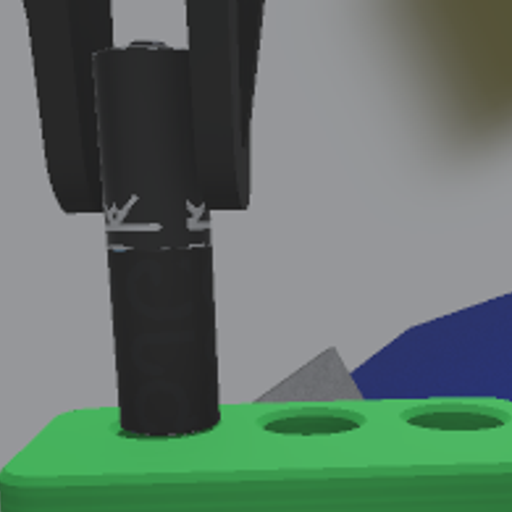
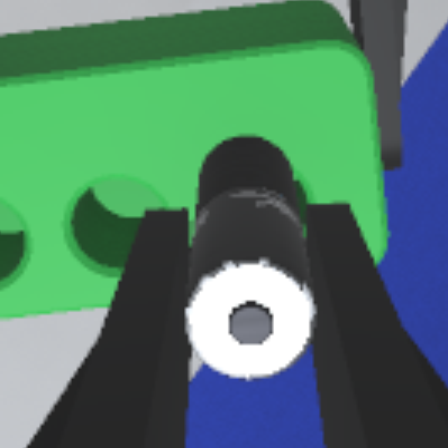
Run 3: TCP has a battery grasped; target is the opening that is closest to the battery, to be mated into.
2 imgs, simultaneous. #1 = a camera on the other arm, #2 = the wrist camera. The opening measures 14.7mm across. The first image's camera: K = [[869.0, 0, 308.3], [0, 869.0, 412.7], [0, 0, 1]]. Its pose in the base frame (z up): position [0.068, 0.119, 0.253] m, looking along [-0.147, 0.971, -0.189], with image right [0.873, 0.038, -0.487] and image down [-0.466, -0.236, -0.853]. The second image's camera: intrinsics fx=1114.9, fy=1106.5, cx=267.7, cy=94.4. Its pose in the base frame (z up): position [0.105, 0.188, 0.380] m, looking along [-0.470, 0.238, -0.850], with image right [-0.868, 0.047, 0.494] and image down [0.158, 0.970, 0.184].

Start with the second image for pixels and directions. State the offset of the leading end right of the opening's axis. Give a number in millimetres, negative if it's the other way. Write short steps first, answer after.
Leading end at [246, 179], opening at [260, 209]
Gap along the axis ≈ 1.5 mm
Pushed straight in, it lands at [246, 176]
Its miss has a component of 13.0 px left
Scale that way ≈ 6.54 px/mm
Offset = 13.0 / 6.54 = 2.0 mm
Answer: -2.0

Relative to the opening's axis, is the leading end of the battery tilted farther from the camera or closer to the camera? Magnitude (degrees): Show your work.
If it were straight, the battery would be seen about 18° from end-on
It's seen about 18° from end-on
Its rear end leans 18 - 18 = 0°
Answer: 0°

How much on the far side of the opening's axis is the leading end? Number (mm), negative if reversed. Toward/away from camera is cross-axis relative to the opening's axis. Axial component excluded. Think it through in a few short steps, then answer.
The second image: leading end at [246, 179], opening at [260, 209]
The first image: leading end at [170, 424], opening at [165, 424]
Let g be the gap along the axis, d the offset away from the second image's camera, and s the offset to the right in the second image
s ≈ -2.0 mm
In the second image it looks -4.7 mm out along the axis: 0.33 g + 0.94 d + 0.02 s = -4.7
In the first image it looks 0.0 mm out along the axis: 0.97 g + 0.24 d + 0.05 s = 0.0
Solving: g = 1.5 mm, d = -5.5 mm
Answer: -5.5

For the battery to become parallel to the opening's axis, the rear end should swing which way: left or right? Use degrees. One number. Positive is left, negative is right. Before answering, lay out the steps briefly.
Leading end at [246, 179]
50 mm back along its center line: [250, 321]
If it were straight, that would be at [250, 321]
The difference has a component of 0.0 px left
At about 9.3 px/mm, that's 0.0 / 9.3 = 0.0 mm
Its rear end leans asin(0.0 / 50) = 0° that way
Answer: 0
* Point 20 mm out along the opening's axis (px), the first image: [157, 291]
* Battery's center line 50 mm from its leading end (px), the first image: [148, 54]
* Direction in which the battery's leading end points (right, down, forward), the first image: [0.02, 0.97, 0.24]
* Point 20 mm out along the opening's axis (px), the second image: [264, 258]
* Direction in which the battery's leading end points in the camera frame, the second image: [-0.03, -0.23, 0.97]
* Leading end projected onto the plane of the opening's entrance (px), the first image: [171, 433]
